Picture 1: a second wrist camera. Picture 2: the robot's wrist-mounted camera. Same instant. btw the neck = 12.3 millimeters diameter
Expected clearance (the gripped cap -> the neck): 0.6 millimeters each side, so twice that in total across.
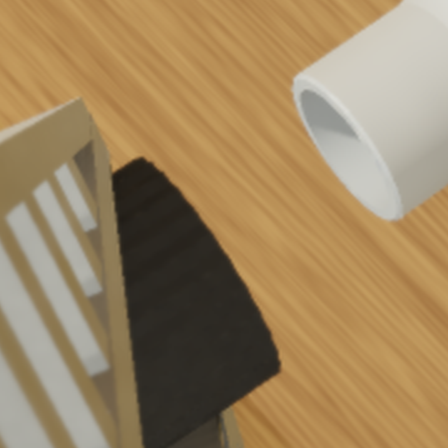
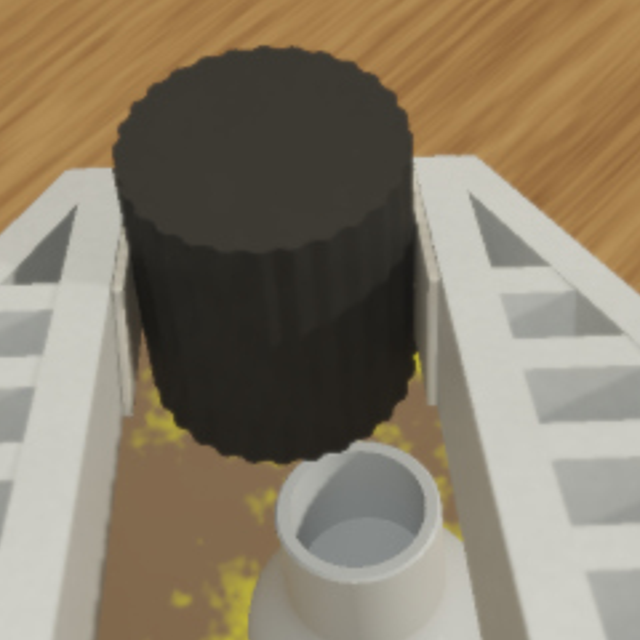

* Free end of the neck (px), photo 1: (343, 149)
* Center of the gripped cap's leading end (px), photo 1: (206, 265)
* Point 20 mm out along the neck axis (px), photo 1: (108, 312)
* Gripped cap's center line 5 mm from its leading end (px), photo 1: (149, 302)
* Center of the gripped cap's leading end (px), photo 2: (284, 354)
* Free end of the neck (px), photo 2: (357, 507)
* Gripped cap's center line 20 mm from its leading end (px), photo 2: (262, 151)
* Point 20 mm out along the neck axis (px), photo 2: (334, 329)
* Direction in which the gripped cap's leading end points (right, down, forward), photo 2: [0.06, 0.73, 0.68]
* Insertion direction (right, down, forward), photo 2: [0.10, 0.73, 0.67]
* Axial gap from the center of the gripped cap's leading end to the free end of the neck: 12 mm
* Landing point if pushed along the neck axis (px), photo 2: (299, 453)
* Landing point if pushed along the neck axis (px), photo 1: (334, 176)

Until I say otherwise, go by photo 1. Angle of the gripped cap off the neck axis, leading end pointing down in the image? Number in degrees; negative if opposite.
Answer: 2

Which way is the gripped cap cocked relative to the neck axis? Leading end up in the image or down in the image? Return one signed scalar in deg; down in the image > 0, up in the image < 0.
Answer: 2

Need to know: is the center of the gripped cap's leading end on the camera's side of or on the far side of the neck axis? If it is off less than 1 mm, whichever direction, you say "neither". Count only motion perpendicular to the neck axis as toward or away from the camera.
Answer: Far side

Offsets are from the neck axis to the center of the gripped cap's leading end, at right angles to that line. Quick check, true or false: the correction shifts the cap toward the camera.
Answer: True

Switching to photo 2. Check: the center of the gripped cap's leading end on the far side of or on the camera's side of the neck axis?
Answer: Far side

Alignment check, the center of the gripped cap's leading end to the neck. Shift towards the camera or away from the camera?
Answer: Towards
